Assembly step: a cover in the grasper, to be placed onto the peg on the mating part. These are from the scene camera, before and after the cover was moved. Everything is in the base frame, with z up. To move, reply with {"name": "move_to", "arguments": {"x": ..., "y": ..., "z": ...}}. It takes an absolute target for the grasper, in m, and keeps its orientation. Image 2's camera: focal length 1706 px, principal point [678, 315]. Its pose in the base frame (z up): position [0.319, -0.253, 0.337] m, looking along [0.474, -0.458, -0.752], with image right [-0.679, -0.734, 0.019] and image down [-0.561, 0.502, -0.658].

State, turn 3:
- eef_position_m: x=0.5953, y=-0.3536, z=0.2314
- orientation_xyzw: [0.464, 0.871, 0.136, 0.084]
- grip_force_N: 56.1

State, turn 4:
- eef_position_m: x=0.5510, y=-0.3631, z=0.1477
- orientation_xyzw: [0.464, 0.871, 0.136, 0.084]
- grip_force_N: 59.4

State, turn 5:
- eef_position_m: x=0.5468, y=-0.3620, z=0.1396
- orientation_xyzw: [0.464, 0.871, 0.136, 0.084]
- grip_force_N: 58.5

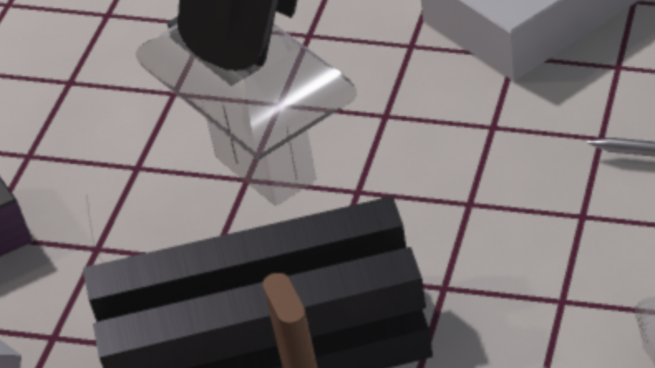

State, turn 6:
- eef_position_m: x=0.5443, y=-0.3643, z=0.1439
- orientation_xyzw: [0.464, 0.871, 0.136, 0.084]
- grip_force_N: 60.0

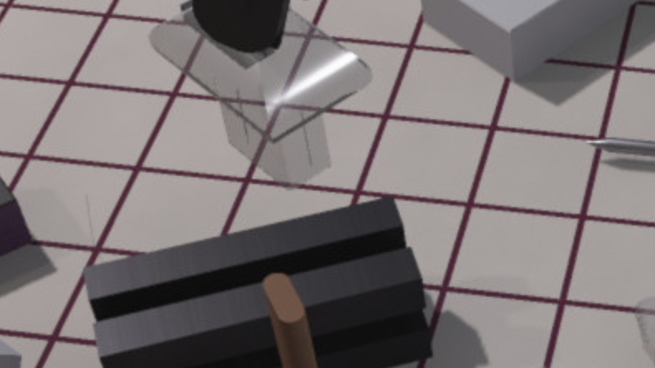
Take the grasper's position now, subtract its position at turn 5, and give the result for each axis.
x=-0.0025, y=-0.0023, z=0.0043

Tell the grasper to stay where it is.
{"name": "move_to", "arguments": {"x": 0.5443, "y": -0.3643, "z": 0.1439}}
